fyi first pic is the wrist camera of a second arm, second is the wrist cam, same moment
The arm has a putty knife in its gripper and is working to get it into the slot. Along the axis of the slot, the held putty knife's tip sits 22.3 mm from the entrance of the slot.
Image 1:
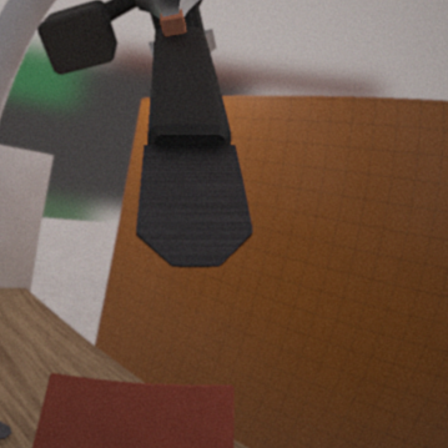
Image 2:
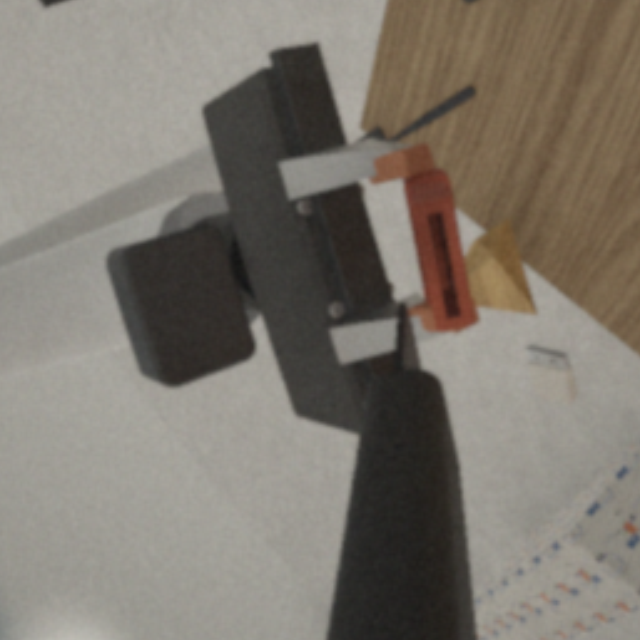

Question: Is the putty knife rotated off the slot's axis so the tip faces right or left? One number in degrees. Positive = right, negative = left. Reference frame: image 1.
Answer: 1
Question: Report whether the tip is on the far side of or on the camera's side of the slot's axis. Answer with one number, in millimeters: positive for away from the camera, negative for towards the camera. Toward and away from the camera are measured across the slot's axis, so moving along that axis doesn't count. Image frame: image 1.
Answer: -10
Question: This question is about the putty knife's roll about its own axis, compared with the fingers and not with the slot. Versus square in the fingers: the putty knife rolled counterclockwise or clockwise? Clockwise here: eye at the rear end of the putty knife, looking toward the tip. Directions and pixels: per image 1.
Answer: counterclockwise
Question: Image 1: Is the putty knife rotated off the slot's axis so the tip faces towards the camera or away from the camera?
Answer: away
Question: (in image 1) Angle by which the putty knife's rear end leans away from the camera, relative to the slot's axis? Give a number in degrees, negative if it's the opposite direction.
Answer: -2
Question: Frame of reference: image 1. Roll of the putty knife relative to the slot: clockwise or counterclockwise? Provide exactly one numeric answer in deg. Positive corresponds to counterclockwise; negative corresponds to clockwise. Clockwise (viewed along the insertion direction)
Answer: 1
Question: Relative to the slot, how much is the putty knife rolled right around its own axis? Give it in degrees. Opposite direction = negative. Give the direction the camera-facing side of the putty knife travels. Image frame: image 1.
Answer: 1
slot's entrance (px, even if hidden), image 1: (141, 389)
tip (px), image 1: (195, 266)
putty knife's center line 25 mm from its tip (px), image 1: (191, 178)
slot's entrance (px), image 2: (444, 266)
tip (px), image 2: (415, 344)
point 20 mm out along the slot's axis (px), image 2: (452, 293)
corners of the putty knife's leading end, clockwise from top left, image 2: (408, 324), (412, 324), (421, 363), (417, 364)
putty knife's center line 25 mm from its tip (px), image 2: (414, 395)
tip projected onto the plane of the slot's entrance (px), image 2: (411, 308)
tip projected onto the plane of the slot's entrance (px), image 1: (194, 375)
